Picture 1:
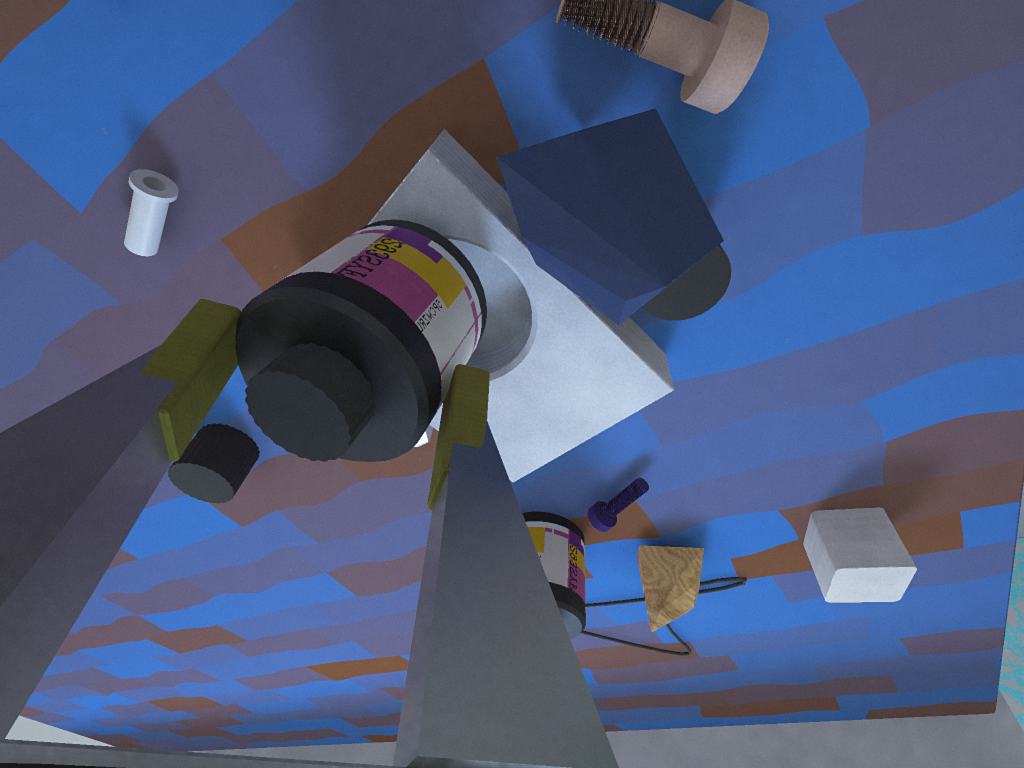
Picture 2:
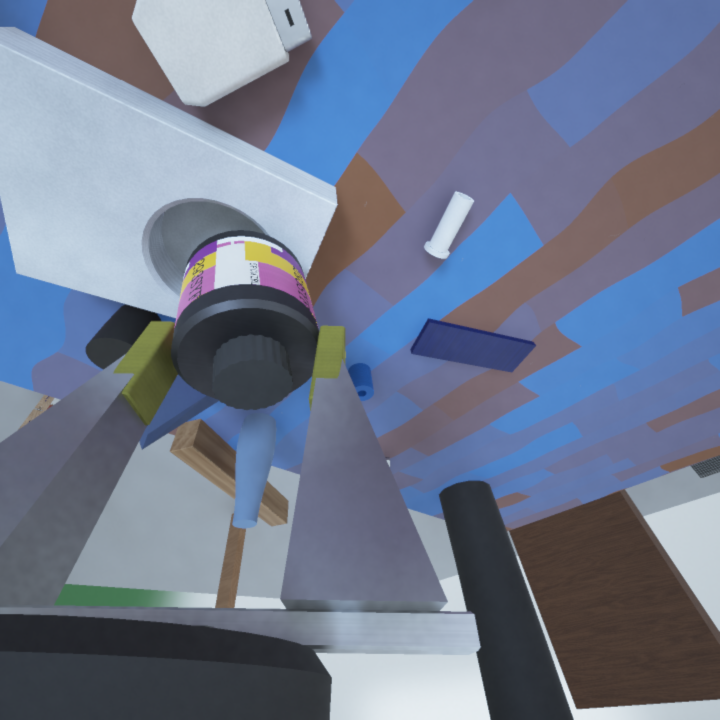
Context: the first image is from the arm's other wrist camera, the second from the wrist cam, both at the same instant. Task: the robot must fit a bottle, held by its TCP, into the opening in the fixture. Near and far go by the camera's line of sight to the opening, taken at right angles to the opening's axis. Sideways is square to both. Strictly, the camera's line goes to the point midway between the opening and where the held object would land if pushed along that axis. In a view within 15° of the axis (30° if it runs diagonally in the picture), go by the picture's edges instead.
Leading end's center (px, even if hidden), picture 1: x=412, y=297
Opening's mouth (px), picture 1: x=450, y=318
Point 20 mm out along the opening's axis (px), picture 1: x=439, y=352
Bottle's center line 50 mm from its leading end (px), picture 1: x=332, y=382
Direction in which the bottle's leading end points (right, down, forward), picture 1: [0.25, -0.57, 0.78]
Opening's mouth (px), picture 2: x=216, y=266
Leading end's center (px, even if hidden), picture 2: x=248, y=282
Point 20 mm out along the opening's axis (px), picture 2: x=205, y=290
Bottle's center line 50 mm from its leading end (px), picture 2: x=252, y=356
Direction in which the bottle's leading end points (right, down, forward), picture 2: [-0.26, -0.70, 0.66]
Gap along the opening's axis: 4 mm
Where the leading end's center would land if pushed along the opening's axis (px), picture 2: x=249, y=277
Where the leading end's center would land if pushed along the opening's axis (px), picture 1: x=416, y=291

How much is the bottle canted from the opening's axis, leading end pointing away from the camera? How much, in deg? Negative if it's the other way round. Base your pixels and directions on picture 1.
+1

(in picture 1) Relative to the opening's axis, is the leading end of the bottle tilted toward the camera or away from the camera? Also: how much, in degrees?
Away, 1°

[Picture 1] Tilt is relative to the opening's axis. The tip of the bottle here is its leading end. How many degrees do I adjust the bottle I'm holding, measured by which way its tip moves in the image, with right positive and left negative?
-10°

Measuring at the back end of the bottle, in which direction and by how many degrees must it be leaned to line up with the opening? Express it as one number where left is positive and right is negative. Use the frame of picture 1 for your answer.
-10°

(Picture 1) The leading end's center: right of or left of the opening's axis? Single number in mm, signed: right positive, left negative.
-14

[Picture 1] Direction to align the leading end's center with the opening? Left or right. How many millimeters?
Right, 14 mm

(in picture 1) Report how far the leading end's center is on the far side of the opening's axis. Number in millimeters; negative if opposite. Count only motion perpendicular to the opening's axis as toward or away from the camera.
-5

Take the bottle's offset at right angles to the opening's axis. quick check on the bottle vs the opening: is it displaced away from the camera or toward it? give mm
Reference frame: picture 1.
toward the camera, 5 mm
